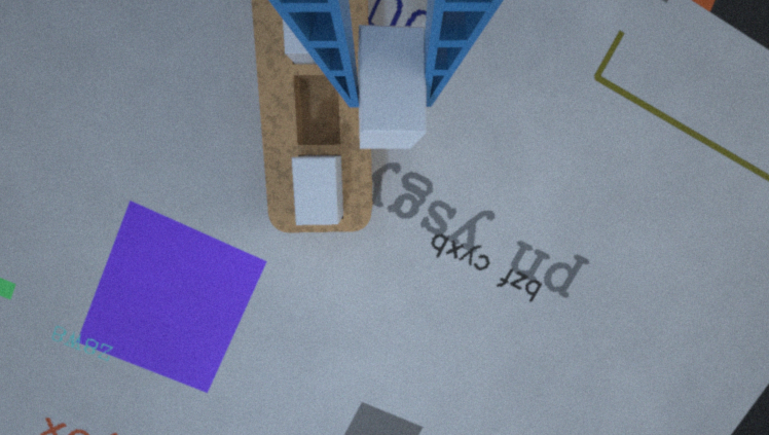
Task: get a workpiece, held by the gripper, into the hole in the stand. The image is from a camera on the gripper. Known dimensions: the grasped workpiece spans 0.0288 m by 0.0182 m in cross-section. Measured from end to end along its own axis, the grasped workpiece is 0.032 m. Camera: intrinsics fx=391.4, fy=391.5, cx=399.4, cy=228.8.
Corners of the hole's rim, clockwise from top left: (293, 75), (337, 75), (340, 144), (297, 145)
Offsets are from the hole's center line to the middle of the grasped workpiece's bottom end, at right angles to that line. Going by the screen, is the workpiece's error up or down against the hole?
The error is down on the screen.
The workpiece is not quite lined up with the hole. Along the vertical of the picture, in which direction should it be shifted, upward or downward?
Upward
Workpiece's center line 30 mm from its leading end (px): (392, 81)
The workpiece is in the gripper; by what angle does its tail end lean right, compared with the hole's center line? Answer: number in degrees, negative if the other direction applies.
4.0
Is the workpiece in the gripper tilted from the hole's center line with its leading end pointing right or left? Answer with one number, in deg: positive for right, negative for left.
-4.0
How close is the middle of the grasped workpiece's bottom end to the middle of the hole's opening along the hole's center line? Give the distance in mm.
Unclear when looking along the axis: about 34 to 54 mm. A look from the side would help.
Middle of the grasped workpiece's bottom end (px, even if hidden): (384, 107)
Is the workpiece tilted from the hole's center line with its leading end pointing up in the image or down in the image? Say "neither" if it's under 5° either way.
Down
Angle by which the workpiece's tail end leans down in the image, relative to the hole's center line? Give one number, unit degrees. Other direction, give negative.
-8.4
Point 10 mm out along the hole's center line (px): (313, 108)
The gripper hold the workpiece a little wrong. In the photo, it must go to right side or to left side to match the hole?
Left side
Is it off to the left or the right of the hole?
right
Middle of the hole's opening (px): (317, 110)
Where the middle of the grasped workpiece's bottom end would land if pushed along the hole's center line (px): (383, 116)
